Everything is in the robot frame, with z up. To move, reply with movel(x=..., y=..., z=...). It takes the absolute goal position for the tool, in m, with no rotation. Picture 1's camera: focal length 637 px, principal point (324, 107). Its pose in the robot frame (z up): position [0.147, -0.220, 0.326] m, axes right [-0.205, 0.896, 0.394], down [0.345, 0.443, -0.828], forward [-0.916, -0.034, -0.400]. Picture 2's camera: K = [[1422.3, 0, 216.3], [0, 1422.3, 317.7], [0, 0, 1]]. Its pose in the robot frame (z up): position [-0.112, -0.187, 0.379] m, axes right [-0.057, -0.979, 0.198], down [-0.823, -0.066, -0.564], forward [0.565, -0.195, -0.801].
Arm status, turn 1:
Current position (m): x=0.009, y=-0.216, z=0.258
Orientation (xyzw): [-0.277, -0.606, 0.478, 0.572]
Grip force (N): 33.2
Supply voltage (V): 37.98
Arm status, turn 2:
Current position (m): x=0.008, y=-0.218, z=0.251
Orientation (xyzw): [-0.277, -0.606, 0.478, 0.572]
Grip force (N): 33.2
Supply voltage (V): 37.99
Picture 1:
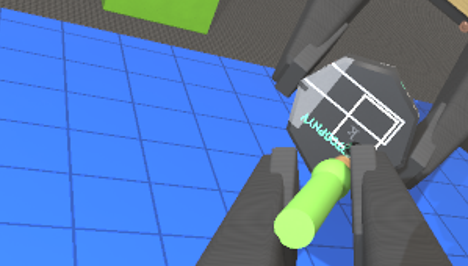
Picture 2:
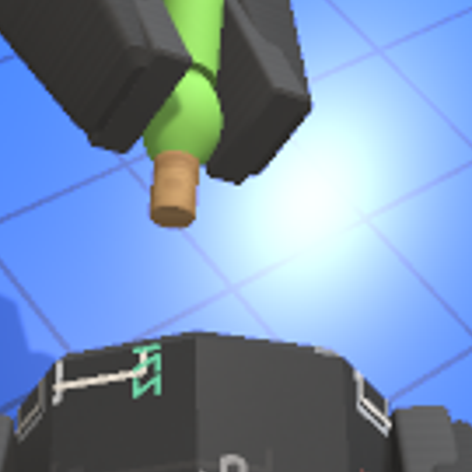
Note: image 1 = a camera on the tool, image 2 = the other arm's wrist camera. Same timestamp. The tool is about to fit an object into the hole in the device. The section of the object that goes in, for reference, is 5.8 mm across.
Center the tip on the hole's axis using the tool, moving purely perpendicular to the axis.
movel(x=0.008, y=-0.216, z=0.250)

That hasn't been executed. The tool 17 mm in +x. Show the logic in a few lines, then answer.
Now at x=0.008, y=-0.218, z=0.251
Move by x=0.017, y=0.000, z=0.000
x: 0.008 + 0.017 = 0.025
y: -0.218 + 0.000 = -0.218
z: 0.251 + 0.000 = 0.251
Answer: movel(x=0.025, y=-0.218, z=0.251)
